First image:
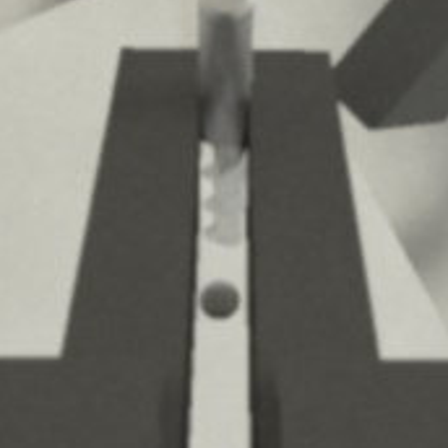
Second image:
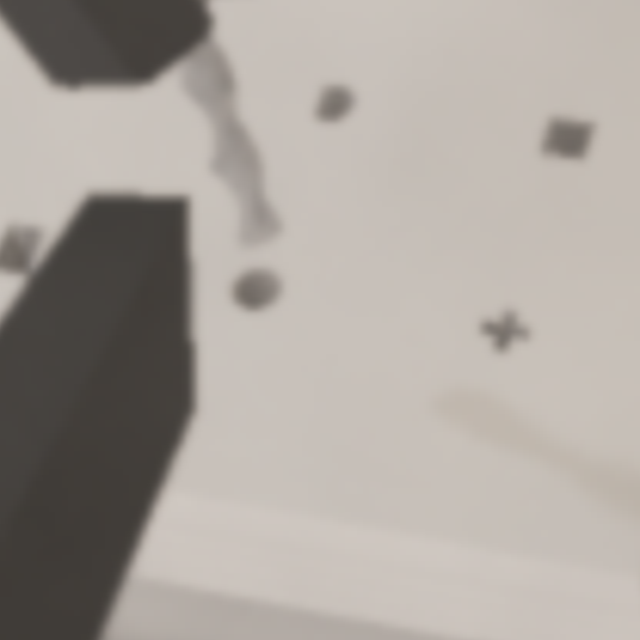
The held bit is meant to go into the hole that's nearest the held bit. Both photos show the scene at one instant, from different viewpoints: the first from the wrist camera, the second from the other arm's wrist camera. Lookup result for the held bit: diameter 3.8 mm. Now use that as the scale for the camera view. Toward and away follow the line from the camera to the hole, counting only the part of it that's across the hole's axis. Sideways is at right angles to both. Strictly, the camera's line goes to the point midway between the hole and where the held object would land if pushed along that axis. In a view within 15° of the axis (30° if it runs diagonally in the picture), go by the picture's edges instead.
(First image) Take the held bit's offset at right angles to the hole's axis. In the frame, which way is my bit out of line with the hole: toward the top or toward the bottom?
top
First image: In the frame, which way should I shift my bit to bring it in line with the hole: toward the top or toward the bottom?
bottom
